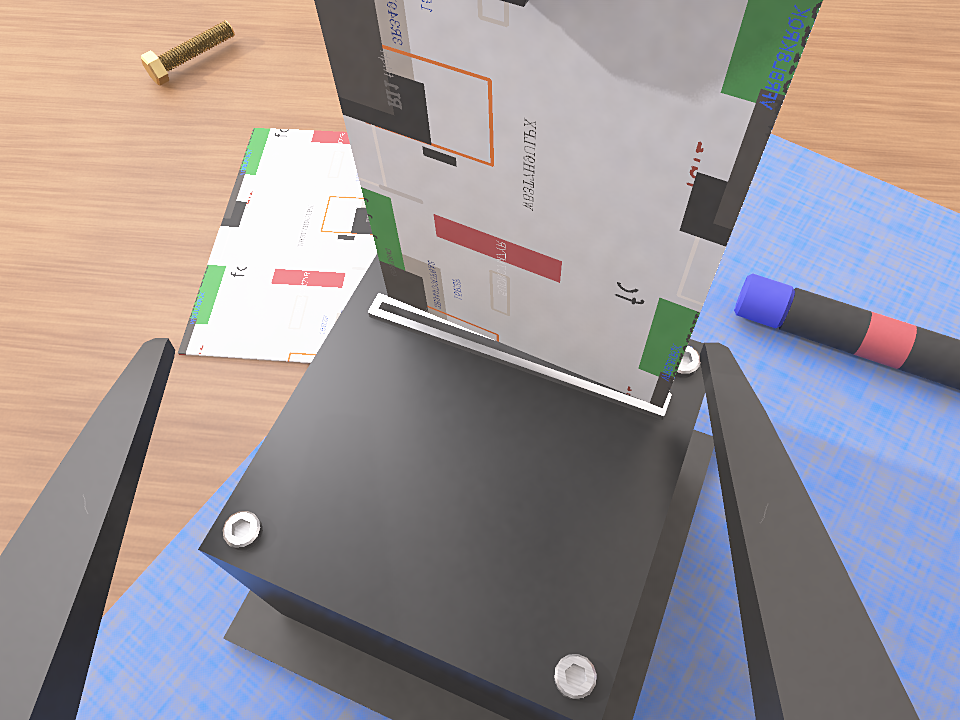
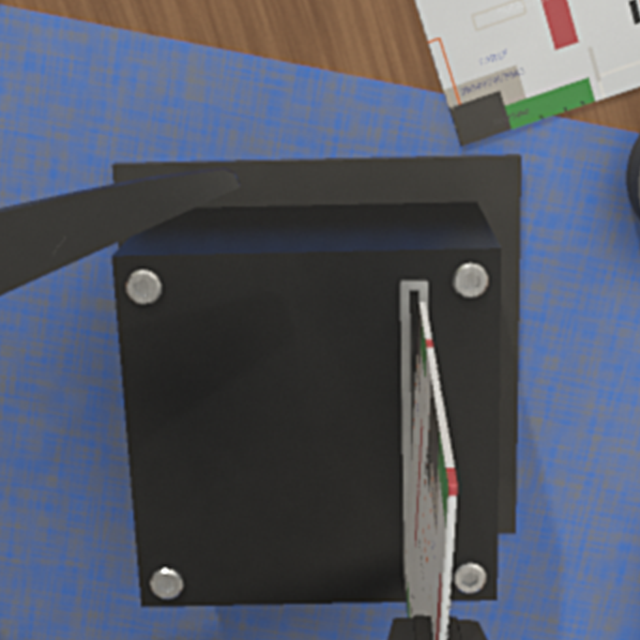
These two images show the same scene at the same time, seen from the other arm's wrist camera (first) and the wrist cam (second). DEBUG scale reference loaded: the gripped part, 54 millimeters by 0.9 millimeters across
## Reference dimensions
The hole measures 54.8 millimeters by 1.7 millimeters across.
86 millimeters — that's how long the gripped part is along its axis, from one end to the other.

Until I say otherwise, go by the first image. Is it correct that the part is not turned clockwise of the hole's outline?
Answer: No

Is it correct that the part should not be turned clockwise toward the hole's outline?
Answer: Yes

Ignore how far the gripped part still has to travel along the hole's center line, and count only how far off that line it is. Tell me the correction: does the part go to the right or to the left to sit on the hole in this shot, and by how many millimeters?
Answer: To the left, 1 millimeter

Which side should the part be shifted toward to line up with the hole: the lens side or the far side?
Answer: the far side
